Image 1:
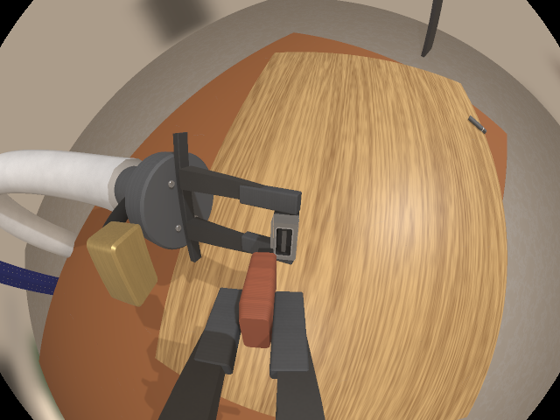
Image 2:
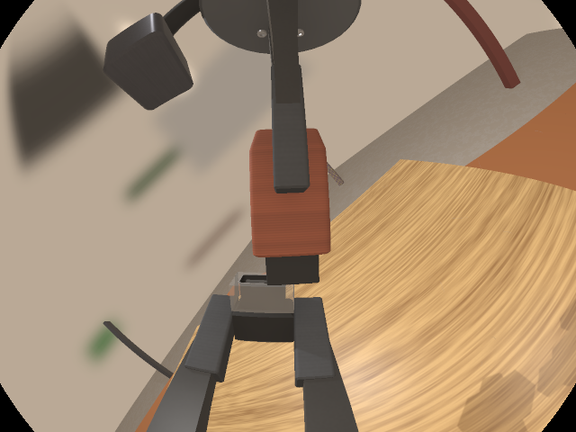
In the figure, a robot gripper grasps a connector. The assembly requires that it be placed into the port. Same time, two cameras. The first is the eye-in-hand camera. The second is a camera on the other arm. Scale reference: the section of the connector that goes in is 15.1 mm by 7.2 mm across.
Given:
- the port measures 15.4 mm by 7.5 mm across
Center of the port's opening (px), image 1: (283, 242)
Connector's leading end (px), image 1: (266, 260)
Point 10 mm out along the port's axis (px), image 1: (281, 254)
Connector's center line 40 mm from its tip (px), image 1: (256, 325)
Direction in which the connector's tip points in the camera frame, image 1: [0.03, -0.36, 0.93]
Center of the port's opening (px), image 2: (263, 279)
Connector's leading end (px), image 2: (292, 280)
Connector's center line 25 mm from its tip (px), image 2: (289, 196)
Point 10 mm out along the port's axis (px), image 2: (262, 251)
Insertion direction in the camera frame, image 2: [0.00, 1.00, 0.08]
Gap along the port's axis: 2.8 mm
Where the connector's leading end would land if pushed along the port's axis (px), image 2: (292, 289)
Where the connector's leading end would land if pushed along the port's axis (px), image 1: (267, 257)
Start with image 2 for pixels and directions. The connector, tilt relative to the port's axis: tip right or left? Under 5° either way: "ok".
ok
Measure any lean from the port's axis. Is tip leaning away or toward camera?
toward
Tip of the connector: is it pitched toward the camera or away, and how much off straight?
Toward, 4°
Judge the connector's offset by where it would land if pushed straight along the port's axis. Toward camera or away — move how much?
8.6 mm away from the camera.
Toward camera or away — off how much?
8.6 mm toward the camera.
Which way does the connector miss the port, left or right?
right
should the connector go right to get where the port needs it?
no
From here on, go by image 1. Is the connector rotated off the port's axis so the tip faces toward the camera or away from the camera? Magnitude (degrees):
Away, 3°
